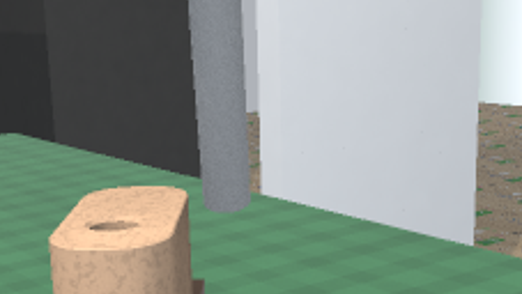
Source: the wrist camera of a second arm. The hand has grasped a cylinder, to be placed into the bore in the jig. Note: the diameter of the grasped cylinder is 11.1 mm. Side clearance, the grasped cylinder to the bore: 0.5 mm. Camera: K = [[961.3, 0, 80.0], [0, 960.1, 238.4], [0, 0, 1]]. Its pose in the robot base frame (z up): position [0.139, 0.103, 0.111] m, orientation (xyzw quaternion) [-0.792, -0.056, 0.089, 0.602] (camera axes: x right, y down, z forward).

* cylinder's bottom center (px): (226, 200)
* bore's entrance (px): (114, 223)
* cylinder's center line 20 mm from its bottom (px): (222, 125)
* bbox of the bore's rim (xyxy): [88, 216, 139, 229]
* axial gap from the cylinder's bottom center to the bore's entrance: 3 mm
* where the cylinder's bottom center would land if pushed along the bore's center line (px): (227, 213)

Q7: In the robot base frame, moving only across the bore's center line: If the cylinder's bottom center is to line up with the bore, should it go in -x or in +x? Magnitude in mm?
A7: 26 mm -x

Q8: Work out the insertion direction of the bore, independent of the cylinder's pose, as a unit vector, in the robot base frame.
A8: [0.00, 0.00, -1.00]

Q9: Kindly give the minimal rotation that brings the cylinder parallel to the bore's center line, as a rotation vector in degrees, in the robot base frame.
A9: [-18, 0, 0]

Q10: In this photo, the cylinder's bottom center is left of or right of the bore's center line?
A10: right

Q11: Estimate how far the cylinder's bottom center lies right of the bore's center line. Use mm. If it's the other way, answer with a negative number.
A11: 27

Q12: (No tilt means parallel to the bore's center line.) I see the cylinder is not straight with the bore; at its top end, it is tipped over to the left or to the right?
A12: It is tipped to the left.

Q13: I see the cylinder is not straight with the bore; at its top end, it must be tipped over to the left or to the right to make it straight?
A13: It must be tipped to the right.

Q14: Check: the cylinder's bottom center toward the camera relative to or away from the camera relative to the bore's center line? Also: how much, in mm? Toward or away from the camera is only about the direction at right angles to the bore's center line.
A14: 4 mm away

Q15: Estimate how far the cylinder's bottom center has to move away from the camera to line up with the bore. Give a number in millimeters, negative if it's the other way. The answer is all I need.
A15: -4

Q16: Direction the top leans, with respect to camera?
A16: Toward the camera.
